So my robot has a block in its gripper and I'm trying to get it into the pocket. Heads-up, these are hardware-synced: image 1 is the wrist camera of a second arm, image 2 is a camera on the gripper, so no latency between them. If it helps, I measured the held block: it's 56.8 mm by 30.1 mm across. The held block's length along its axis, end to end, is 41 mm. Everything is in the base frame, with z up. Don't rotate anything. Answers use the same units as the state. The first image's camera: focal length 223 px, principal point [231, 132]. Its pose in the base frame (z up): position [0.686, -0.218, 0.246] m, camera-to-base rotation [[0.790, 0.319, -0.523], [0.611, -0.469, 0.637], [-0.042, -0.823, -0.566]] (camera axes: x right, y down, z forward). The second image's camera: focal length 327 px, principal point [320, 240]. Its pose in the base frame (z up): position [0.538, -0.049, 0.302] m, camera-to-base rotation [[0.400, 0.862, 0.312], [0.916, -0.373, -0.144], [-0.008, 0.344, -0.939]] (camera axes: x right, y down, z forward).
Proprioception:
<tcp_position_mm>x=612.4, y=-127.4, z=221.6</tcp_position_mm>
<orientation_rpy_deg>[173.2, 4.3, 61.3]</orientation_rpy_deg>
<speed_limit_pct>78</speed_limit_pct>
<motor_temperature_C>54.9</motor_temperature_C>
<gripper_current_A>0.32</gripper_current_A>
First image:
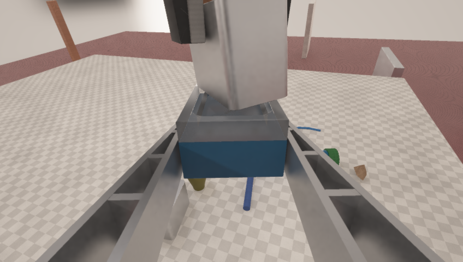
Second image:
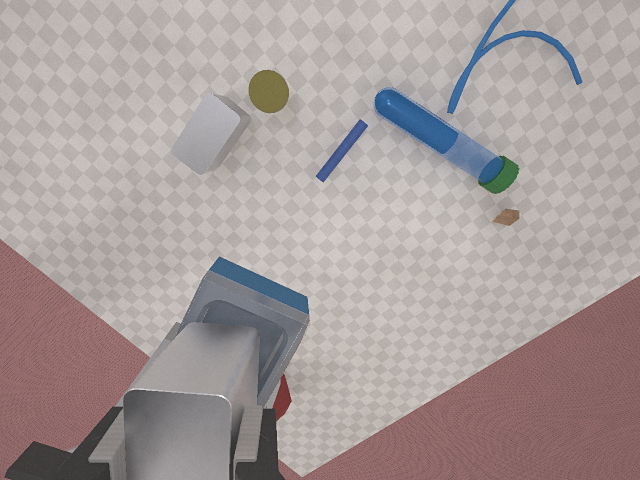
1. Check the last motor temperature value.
54.9 C
